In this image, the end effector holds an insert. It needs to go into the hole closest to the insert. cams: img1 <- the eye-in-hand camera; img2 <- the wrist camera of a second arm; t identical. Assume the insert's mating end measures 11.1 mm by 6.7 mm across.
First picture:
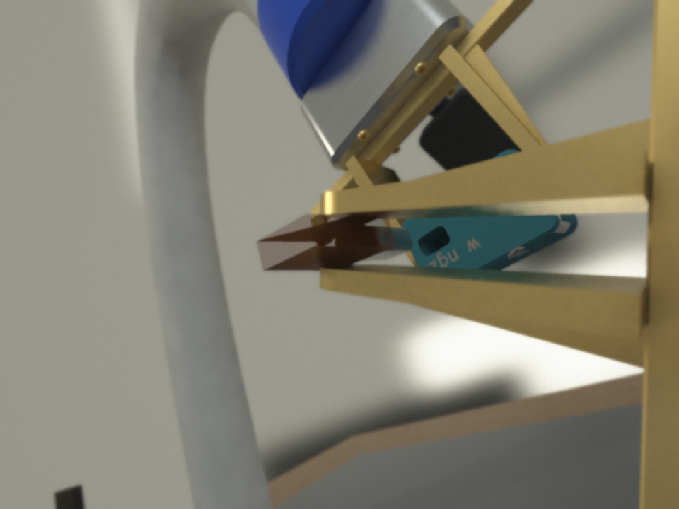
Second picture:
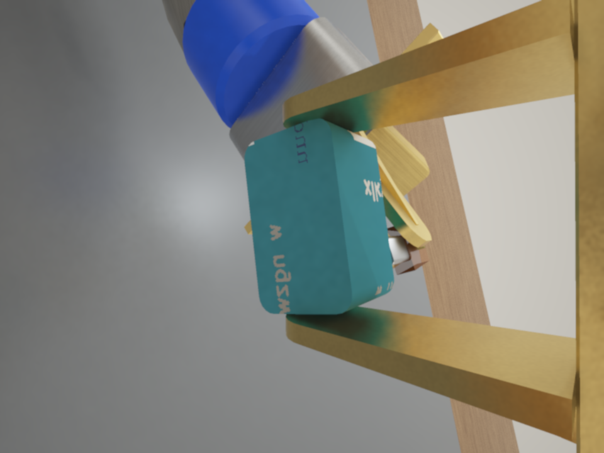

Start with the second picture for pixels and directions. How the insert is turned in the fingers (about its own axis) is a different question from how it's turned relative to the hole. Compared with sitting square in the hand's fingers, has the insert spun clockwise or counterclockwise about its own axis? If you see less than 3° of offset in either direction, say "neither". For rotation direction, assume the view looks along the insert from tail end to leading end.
Counterclockwise
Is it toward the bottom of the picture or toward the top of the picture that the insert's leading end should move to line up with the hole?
Down
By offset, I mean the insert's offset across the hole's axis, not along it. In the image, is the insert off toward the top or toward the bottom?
Top
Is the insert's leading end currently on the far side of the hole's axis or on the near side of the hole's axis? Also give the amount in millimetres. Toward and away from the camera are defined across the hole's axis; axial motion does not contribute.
Far side, 1.9 mm
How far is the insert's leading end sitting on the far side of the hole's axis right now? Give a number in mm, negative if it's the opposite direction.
1.9
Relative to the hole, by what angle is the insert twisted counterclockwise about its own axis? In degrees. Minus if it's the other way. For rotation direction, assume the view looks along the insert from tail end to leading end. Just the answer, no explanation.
-10
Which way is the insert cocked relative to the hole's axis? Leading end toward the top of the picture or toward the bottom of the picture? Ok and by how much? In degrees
0°
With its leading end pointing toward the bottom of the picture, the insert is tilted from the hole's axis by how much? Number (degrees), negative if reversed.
0
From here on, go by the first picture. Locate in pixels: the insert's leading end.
[395, 244]
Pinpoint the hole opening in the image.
[433, 241]
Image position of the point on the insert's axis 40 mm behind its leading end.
[288, 243]
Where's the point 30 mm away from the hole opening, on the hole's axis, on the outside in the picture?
[383, 240]
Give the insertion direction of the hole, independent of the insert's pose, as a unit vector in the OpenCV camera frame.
[0.64, -0.01, 0.77]
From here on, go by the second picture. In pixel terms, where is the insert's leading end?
[383, 252]
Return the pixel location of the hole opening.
[354, 263]
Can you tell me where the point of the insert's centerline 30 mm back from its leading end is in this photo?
[409, 247]
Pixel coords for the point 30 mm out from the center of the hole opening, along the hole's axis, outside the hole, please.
[391, 255]
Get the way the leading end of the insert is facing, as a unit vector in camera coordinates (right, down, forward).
[-0.57, 0.00, -0.82]
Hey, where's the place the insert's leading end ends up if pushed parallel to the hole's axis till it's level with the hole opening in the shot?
[347, 258]
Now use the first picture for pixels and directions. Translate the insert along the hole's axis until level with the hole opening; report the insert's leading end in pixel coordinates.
[440, 244]
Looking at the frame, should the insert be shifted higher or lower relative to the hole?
Higher
